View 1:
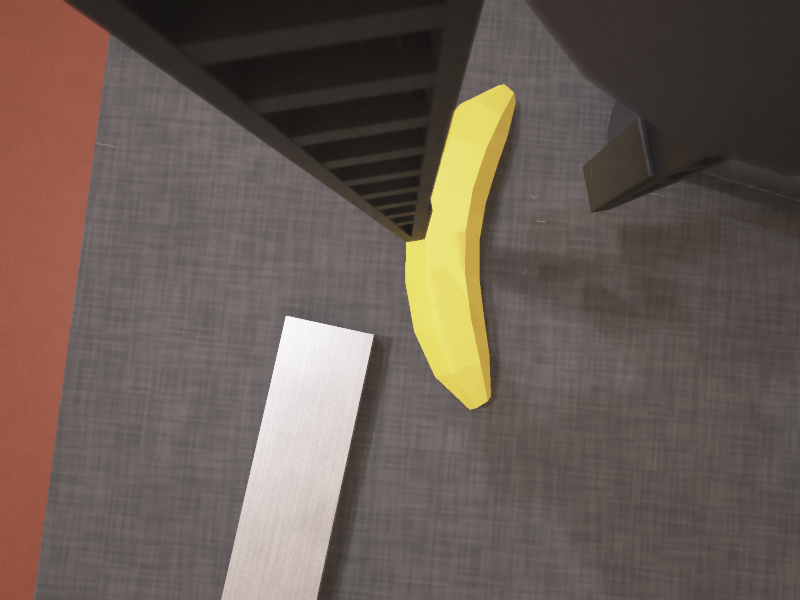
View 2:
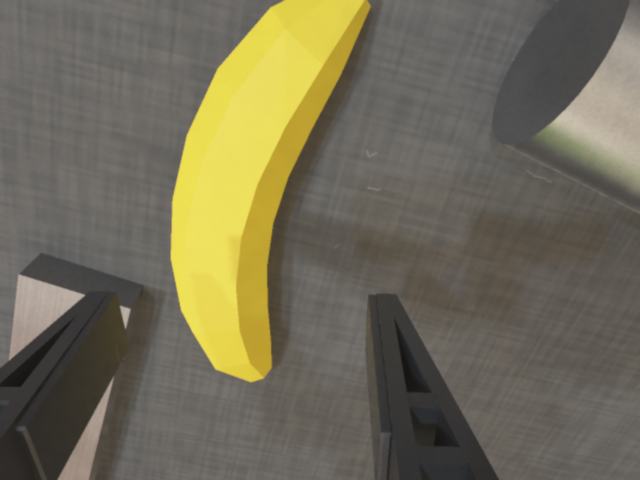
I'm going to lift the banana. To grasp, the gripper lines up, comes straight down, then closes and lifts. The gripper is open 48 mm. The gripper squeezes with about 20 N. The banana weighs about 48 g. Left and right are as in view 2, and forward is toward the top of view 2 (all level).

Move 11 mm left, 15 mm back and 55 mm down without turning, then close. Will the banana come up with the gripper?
Yes.

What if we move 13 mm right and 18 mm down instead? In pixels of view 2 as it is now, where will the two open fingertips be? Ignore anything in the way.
(208, 273) and (420, 275)

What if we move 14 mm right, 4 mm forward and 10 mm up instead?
(177, 335) and (451, 338)

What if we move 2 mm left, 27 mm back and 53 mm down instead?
(193, 286) and (346, 287)
